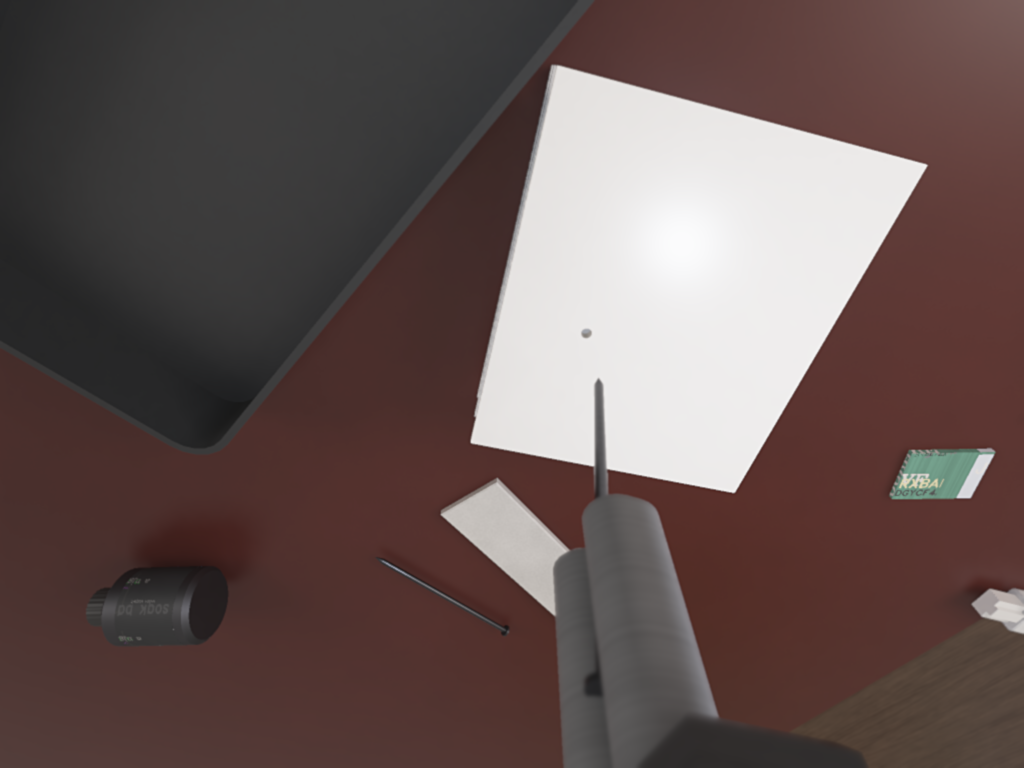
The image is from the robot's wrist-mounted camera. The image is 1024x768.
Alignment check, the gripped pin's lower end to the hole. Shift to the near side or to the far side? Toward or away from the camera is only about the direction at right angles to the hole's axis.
near side

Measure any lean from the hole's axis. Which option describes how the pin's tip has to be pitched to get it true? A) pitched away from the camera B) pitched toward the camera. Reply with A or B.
B

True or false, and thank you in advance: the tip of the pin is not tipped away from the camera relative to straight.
False

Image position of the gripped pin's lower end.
[598, 378]

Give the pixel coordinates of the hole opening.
[586, 333]

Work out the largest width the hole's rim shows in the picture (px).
11

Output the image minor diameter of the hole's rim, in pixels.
10

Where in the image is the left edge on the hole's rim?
[580, 334]

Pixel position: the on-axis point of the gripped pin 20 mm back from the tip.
[599, 423]

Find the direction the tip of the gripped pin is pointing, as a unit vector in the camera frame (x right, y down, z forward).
[0.12, -0.50, 0.85]

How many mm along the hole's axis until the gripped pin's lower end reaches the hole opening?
22 mm

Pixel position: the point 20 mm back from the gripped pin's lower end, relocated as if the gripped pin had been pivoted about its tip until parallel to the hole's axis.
[609, 424]

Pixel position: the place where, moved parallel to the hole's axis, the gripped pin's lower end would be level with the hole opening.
[589, 340]
